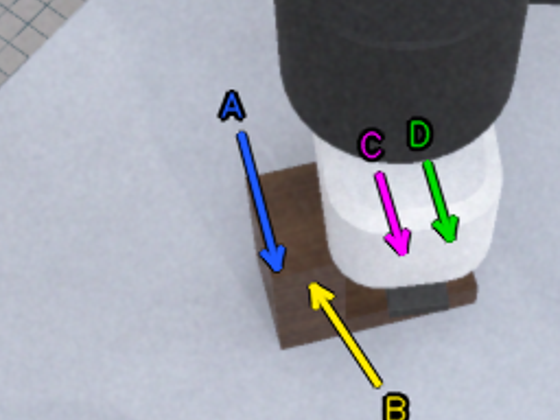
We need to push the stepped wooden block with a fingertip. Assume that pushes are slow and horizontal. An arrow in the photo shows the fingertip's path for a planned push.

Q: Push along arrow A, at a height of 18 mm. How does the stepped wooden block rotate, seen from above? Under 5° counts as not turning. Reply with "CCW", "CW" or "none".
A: CCW
